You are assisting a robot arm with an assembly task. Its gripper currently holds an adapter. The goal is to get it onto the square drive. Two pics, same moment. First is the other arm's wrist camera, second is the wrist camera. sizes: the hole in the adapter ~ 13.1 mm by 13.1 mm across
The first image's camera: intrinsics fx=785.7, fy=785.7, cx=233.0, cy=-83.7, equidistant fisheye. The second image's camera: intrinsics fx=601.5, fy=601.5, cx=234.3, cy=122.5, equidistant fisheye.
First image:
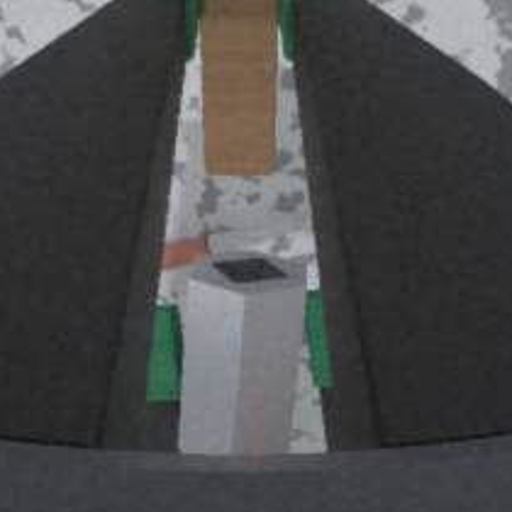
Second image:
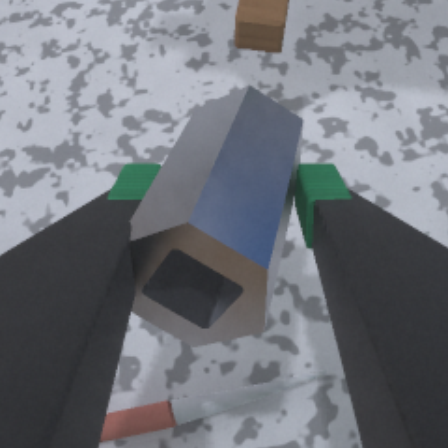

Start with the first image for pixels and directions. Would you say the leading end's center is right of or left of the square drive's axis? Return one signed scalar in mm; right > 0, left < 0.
2.2
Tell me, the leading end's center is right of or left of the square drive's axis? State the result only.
Right
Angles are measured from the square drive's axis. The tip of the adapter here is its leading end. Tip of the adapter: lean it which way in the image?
Left
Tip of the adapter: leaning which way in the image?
Right
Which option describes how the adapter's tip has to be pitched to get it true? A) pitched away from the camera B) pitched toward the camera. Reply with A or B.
B
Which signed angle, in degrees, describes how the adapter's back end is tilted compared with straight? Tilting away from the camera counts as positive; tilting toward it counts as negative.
-29°
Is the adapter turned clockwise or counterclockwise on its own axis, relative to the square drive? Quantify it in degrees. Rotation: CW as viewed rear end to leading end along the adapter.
Clockwise, 24°
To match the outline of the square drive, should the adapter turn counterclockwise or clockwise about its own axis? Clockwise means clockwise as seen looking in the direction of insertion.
Counterclockwise
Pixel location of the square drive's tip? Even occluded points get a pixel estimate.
(239, 156)
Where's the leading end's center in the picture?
(249, 270)
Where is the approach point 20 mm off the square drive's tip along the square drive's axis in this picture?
(239, 229)
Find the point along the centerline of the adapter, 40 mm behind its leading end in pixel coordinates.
(236, 426)
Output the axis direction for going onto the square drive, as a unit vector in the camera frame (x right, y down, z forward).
[-0.01, -0.92, -0.39]
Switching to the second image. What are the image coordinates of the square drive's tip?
(258, 37)
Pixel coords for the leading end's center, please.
(248, 140)
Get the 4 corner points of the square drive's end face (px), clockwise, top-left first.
(238, 20), (280, 26), (277, 53), (237, 48)
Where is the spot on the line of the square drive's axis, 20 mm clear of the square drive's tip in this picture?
(246, 100)
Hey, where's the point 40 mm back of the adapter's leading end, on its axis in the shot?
(205, 253)
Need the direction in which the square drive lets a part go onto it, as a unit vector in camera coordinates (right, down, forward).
[0.16, -0.83, 0.54]
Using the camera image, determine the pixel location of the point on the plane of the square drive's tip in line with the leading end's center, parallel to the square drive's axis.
(266, 36)
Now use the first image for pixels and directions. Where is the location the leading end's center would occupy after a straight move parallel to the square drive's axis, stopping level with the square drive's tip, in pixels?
(250, 160)
